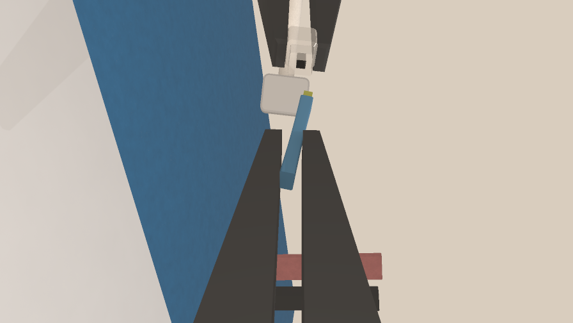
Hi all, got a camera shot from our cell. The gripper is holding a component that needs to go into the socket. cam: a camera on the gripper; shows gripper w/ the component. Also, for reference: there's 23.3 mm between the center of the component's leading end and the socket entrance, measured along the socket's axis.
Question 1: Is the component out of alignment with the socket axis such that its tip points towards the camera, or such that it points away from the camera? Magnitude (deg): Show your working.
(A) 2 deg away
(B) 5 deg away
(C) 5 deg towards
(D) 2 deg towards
Tip at (307, 94)
50 mm back along its center line: (287, 177)
If it were straight, that would be at (309, 181)
The difference has a component of 3.5 px towards the camera
At about 2.21 px/mm, that's 3.5 / 2.21 = 1.6 mm
Its back end leans asin(1.6 / 50) = 2° that way, so its tip points away from the camera
=> A
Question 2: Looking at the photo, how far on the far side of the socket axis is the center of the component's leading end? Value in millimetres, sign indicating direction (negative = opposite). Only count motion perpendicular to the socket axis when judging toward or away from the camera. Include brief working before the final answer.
Tip at (307, 94), socket at (301, 64)
Gap along the axis ≈ 23.3 mm
Pushed straight in, it lands at (307, 65)
Its miss has a component of 1.0 px away from the camera
Scale that way ≈ 1.99 px/mm
Offset = 1.0 / 1.99 = 0.5 mm
=> 0.5
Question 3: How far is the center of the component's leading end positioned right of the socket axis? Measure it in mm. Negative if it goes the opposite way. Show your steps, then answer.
Tip at (307, 94), socket at (301, 64)
Gap along the axis ≈ 23.3 mm
Pushed straight in, it lands at (307, 65)
Its miss has a component of 6.3 px right
Scale that way ≈ 2.25 px/mm
Offset = 6.3 / 2.25 = 2.8 mm
=> 2.8
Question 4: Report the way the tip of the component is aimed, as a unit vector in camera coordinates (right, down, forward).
[0.17, -0.64, 0.75]
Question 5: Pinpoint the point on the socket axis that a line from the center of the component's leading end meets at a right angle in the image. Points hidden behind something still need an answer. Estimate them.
(301, 93)
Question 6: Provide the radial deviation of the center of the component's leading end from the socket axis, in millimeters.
2.9 mm
